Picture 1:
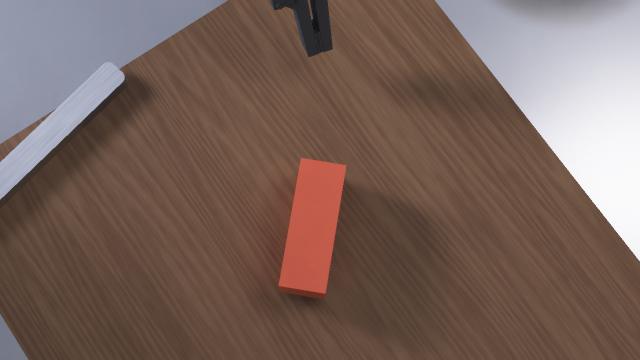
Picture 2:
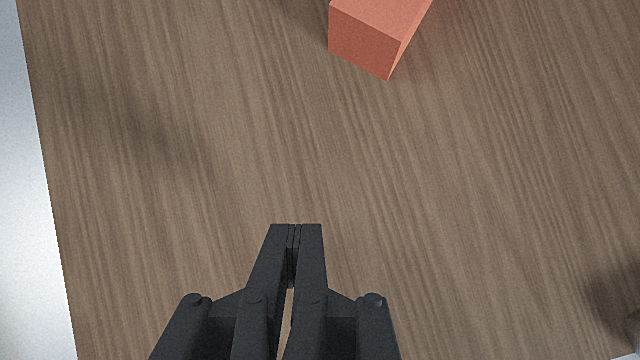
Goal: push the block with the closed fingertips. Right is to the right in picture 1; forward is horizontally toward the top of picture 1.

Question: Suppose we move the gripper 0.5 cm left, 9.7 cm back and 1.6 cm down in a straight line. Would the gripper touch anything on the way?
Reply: Yes.
